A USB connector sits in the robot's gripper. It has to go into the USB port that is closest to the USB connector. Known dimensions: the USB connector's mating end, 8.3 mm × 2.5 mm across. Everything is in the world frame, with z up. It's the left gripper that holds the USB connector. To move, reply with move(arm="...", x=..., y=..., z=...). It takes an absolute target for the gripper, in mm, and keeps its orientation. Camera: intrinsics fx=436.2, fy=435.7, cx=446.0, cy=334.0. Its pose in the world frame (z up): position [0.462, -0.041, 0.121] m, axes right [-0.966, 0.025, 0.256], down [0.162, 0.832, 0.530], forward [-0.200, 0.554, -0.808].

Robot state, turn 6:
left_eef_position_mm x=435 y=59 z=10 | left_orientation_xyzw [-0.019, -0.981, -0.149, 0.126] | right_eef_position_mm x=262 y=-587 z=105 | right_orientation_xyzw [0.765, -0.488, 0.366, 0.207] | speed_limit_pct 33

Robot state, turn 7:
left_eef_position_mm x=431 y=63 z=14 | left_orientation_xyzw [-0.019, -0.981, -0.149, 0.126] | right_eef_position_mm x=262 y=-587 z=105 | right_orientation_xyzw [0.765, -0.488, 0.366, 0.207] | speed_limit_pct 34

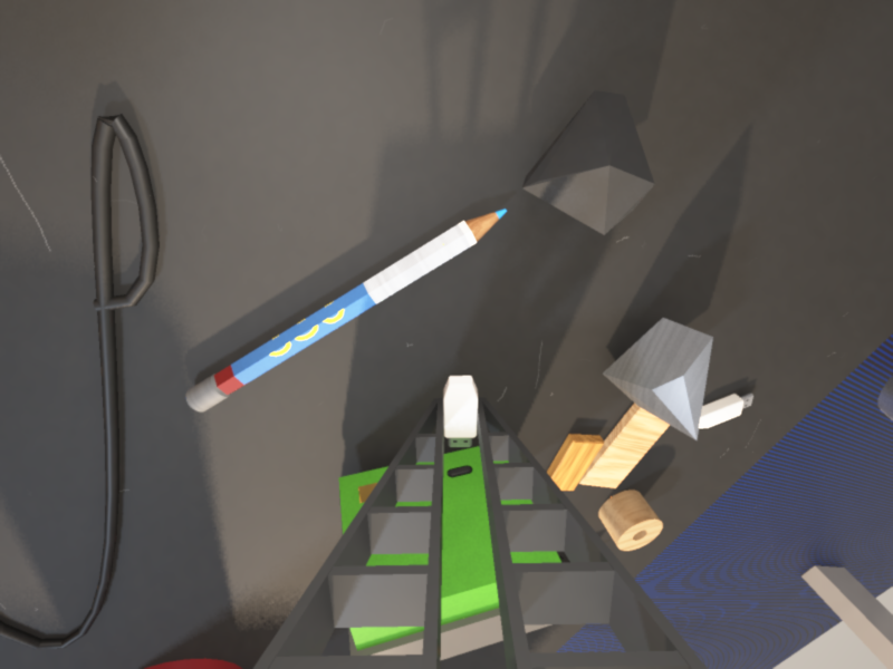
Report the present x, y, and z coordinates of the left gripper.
x=431 y=63 z=14
